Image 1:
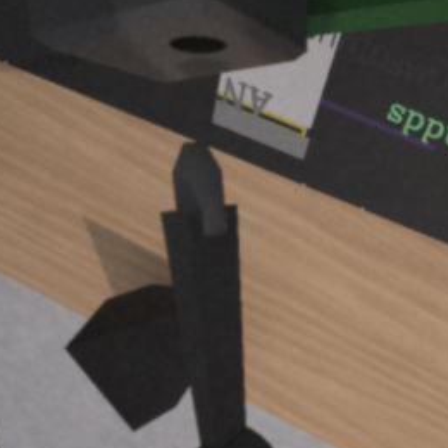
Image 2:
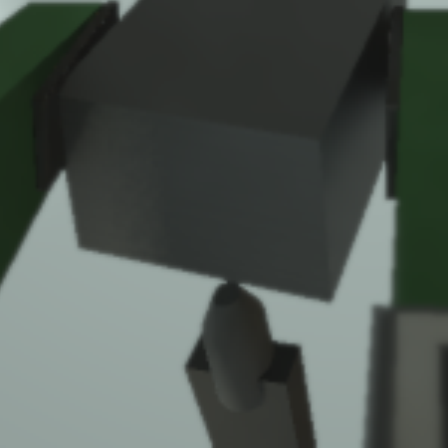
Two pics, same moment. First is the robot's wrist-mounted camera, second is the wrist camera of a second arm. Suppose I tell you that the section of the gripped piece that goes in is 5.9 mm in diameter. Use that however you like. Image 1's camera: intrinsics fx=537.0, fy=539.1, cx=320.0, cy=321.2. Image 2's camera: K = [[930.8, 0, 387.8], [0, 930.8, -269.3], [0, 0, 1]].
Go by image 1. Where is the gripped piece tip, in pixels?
[194, 142]
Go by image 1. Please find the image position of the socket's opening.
[198, 45]
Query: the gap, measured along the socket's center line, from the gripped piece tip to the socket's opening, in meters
0.011 m
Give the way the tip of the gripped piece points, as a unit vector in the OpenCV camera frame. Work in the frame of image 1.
[-0.04, -0.96, -0.29]
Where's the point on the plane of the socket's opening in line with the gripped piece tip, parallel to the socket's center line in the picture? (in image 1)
[187, 44]
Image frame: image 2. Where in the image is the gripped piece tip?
[226, 293]
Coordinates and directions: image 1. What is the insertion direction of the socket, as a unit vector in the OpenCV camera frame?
[-0.02, -0.98, -0.19]
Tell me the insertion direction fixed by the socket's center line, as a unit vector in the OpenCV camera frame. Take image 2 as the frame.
[-0.04, -0.95, -0.30]
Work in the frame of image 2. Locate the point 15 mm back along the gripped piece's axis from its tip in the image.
[257, 414]
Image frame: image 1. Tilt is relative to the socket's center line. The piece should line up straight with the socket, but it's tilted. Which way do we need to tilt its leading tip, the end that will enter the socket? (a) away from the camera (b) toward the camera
a
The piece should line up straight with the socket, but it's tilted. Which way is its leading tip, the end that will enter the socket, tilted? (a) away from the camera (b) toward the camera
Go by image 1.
b
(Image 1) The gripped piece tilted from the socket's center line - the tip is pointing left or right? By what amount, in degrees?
left, 2°
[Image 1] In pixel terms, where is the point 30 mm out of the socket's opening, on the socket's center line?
[214, 304]
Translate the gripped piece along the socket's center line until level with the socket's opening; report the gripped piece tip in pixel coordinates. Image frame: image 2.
[215, 198]
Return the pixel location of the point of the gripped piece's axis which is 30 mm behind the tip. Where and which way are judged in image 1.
[218, 378]
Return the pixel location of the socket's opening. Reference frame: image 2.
[220, 207]
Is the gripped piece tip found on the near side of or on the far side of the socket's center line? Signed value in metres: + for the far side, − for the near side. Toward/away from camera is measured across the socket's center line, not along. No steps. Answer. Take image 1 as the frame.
0.000
